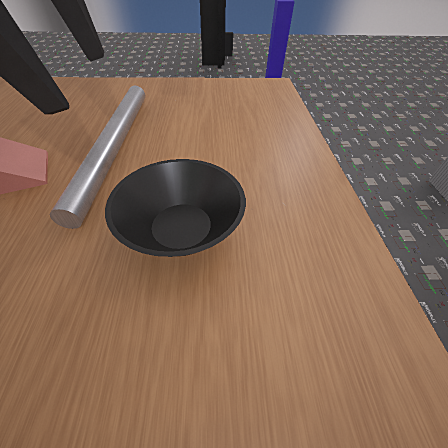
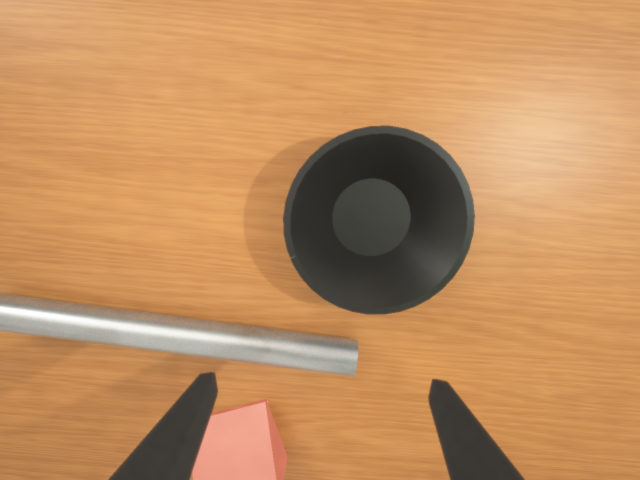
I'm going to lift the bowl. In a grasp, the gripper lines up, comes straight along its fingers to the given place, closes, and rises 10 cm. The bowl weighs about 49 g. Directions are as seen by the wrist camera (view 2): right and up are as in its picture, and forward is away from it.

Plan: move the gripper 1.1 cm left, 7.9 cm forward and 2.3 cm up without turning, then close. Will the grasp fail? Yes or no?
Yes

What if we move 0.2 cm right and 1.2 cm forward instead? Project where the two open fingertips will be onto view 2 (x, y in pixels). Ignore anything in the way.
(233, 367) and (425, 373)
